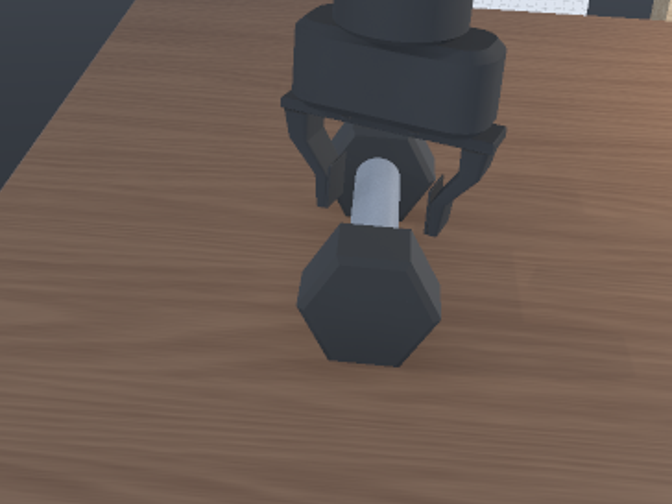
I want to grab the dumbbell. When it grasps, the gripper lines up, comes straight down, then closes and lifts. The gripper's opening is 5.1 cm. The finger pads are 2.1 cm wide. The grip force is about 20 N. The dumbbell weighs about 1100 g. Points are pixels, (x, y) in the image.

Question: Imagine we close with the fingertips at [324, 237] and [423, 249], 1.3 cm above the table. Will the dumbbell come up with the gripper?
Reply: Yes
